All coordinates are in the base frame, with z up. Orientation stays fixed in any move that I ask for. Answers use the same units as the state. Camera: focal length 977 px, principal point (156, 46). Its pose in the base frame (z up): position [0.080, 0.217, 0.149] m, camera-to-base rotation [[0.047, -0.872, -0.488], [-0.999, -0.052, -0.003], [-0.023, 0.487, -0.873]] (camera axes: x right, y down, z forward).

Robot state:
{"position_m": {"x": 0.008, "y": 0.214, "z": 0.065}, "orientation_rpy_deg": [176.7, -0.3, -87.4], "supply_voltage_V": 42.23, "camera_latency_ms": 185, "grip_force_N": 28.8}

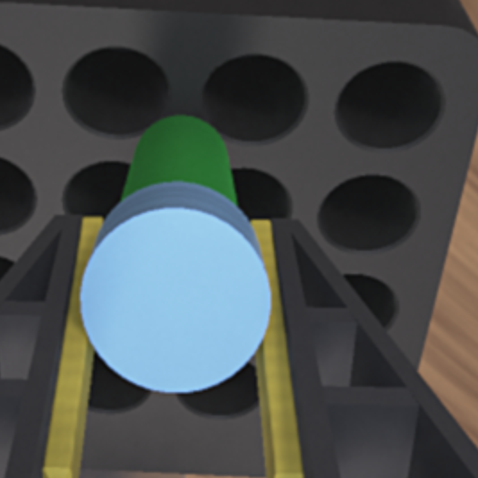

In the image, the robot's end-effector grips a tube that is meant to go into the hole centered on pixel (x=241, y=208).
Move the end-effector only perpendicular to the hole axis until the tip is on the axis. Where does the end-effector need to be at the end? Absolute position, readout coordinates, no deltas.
{"x": -0.004, "y": 0.204, "z": 0.065}
